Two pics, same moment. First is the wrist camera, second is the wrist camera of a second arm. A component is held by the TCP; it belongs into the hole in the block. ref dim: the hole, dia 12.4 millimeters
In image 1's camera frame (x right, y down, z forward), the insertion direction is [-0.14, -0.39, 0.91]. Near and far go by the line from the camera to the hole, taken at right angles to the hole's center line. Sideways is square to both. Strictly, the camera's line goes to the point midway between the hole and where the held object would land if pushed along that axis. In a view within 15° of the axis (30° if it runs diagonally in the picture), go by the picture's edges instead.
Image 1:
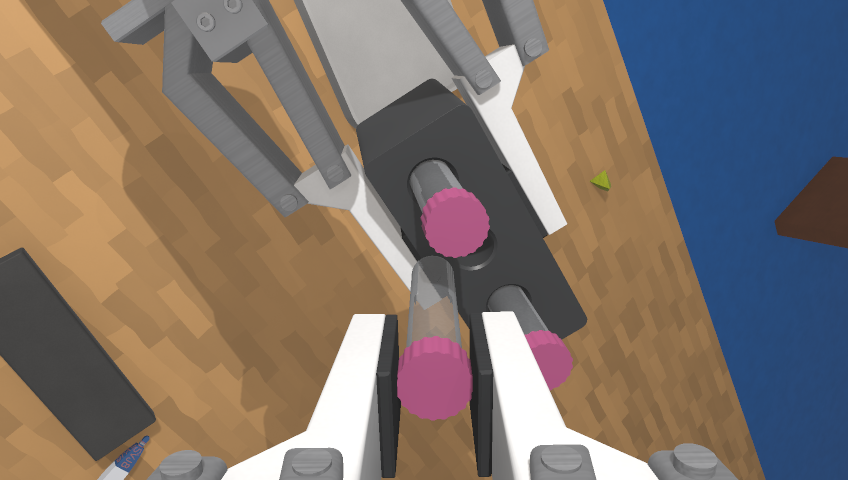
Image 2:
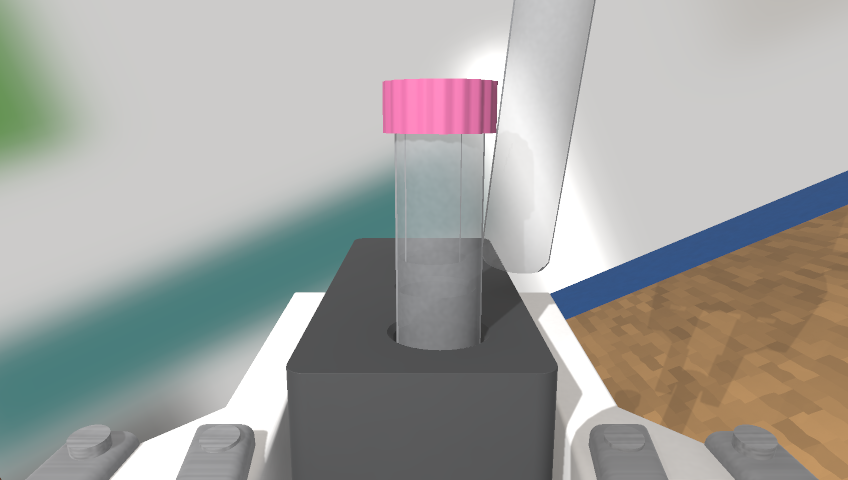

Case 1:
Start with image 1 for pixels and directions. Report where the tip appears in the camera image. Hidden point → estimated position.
(432, 274)
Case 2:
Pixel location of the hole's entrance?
(473, 247)
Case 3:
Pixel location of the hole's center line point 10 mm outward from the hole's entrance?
(481, 262)
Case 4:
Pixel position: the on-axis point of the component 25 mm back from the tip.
(433, 312)
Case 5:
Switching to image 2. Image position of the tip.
(514, 261)
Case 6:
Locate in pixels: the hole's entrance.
(435, 286)
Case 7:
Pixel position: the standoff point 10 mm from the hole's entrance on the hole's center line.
(435, 228)
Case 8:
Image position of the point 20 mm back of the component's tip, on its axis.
(532, 141)
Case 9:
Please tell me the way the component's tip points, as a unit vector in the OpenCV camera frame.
[-0.09, 0.93, 0.36]
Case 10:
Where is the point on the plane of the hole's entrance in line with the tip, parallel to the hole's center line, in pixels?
(513, 289)
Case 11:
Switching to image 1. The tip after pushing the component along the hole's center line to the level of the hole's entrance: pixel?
(429, 266)
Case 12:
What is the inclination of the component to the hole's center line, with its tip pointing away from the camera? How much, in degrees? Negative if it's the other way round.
8
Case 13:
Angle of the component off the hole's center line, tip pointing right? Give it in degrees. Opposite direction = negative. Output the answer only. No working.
6
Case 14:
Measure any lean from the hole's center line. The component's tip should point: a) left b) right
a
